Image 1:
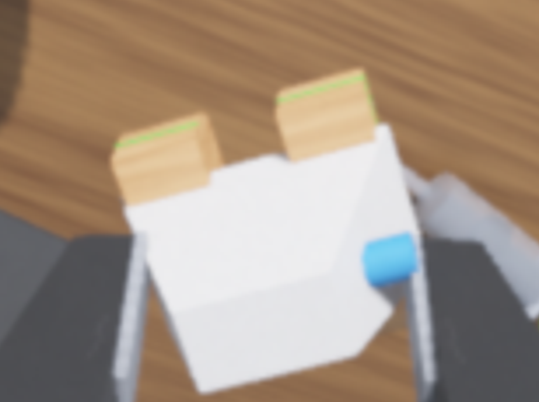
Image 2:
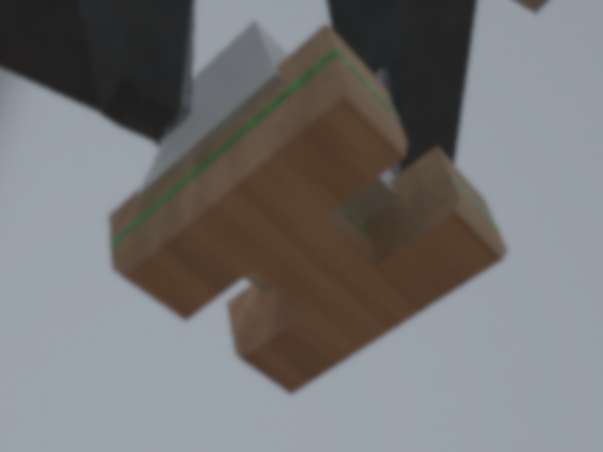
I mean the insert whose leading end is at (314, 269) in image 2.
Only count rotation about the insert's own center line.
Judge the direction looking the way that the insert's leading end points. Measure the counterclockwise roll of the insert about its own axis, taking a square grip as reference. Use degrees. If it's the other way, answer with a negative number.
18
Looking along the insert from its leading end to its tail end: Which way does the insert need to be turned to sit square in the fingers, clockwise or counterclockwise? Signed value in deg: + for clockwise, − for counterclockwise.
-18
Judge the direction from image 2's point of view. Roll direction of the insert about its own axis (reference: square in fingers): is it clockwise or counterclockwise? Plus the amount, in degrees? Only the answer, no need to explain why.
Clockwise, 18°
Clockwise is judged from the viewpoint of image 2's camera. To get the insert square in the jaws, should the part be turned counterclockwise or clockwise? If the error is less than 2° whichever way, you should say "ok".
Counterclockwise
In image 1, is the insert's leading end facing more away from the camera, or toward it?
Away
